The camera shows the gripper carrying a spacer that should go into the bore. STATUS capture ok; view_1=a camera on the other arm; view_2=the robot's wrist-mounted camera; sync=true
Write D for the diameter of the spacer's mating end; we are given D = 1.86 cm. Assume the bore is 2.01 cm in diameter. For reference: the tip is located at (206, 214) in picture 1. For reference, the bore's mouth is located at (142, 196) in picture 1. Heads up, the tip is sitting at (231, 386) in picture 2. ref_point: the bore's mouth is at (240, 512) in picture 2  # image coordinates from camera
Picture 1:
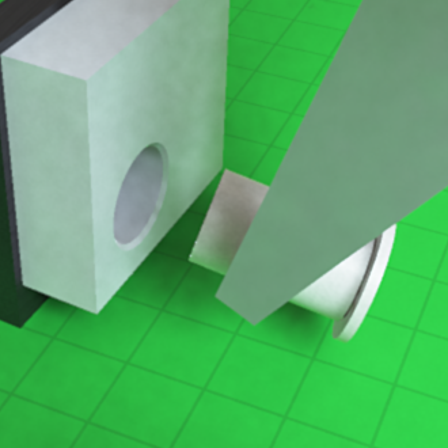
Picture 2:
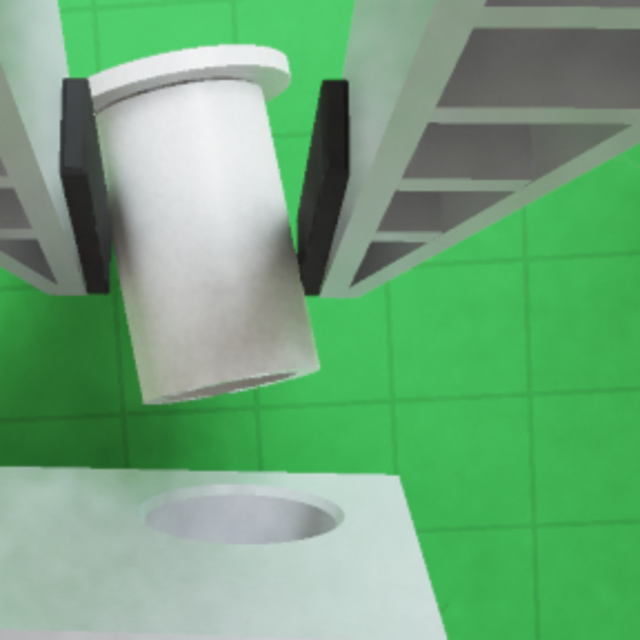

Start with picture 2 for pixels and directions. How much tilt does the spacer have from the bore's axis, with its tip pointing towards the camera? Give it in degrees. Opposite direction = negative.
+16

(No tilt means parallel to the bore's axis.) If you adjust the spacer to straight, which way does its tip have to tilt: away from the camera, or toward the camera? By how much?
Away from the camera, 16 degrees

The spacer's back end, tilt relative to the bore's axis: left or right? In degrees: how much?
12° left

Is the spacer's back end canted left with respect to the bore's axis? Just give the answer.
Yes

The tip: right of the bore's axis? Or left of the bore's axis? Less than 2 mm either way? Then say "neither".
neither
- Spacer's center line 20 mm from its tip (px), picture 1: (305, 254)
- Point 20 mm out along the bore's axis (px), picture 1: (235, 228)
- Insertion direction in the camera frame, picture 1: [-0.88, -0.28, 0.39]
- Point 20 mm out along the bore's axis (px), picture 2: (242, 324)
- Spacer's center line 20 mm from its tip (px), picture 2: (194, 200)
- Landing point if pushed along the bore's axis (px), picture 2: (230, 512)
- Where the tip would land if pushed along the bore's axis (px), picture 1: (144, 193)

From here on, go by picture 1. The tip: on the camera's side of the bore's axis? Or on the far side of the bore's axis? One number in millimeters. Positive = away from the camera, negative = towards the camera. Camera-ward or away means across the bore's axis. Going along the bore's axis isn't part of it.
+0.8

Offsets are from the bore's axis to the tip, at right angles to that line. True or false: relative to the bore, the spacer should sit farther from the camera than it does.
False
